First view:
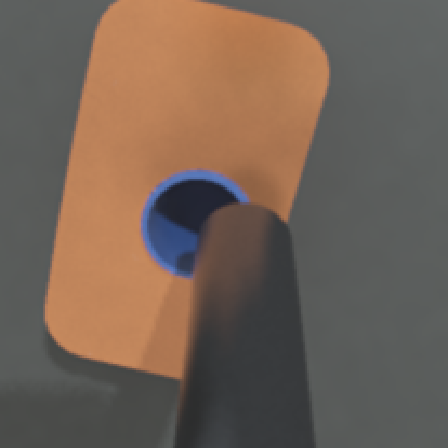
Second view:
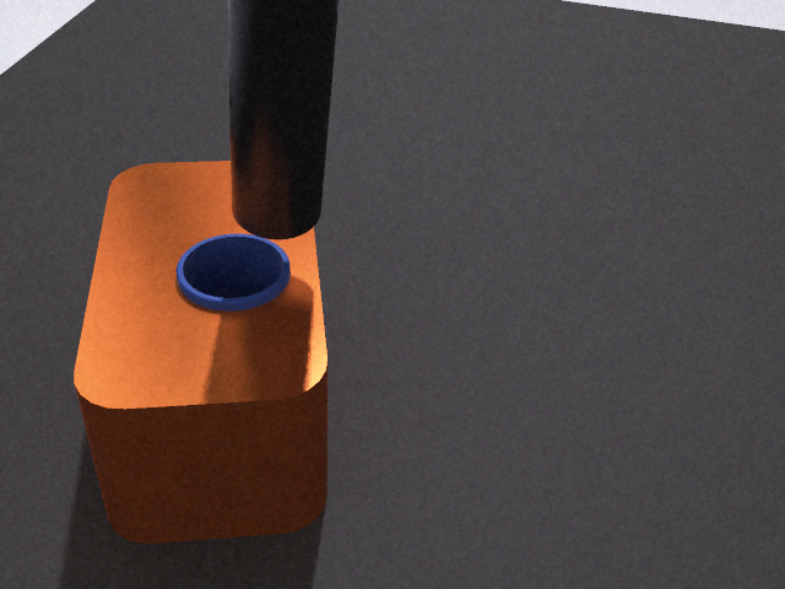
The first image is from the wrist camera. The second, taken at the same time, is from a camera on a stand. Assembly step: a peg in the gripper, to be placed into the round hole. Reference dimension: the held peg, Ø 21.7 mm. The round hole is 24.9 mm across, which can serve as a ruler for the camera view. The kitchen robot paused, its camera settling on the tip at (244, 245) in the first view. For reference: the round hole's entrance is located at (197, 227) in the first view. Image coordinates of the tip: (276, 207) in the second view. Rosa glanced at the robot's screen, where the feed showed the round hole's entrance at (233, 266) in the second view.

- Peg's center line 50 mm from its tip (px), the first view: (244, 388)
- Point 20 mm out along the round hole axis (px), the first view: (191, 252)
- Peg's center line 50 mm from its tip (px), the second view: (282, 31)
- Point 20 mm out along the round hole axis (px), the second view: (227, 199)
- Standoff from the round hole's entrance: 15.2 mm
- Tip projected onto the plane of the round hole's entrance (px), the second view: (278, 256)
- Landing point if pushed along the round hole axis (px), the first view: (244, 227)
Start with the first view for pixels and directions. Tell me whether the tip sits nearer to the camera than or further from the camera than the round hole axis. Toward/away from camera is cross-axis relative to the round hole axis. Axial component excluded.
Nearer
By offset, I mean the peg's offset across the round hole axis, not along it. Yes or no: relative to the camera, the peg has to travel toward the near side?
No
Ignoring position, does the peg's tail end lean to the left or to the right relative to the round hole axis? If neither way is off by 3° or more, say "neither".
neither
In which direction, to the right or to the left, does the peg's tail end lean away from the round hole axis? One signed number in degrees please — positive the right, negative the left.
2
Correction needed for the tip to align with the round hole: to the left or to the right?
Left
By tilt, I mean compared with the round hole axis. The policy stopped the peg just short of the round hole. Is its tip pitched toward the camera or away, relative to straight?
Its tip is pitched toward the camera.
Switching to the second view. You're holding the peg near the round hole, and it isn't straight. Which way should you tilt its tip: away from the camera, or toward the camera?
toward
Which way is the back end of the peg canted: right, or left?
It's canted right.
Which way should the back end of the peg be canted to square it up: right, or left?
It should be canted left.
